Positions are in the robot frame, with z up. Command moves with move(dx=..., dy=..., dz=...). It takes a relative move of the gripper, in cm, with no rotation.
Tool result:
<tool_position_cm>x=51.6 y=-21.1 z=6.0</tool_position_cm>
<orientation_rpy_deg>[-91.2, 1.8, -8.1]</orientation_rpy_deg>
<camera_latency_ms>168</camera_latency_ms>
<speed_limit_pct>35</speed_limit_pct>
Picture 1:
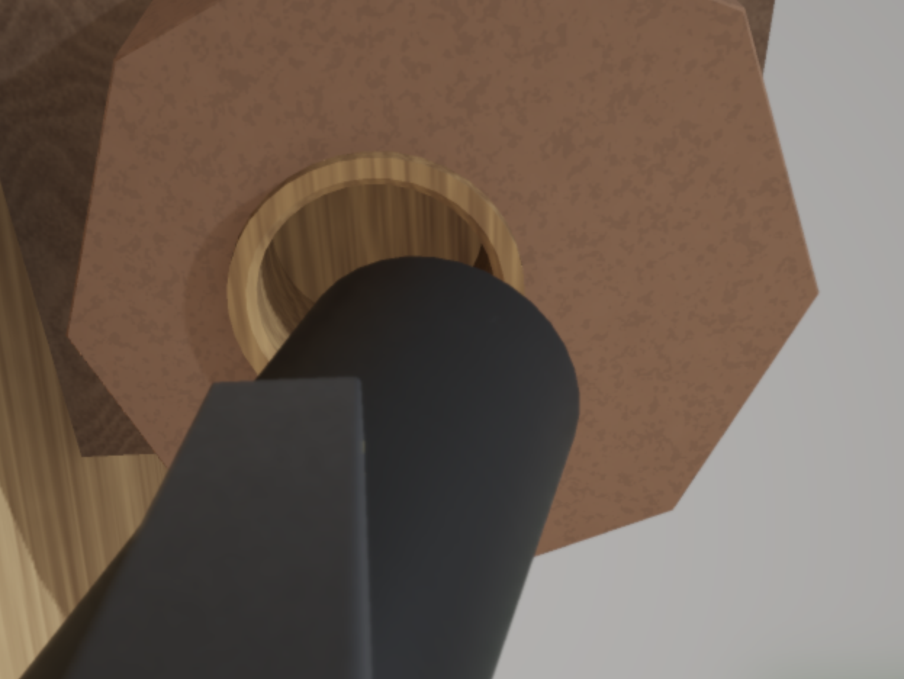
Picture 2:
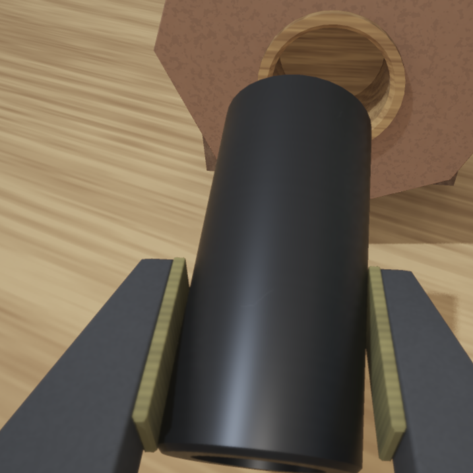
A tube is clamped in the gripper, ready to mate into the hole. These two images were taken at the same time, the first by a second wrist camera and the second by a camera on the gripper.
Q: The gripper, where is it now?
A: x=51.6 y=-21.1 z=6.0
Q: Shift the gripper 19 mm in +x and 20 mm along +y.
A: move(dx=1.9, dy=2.0, dz=0.0)
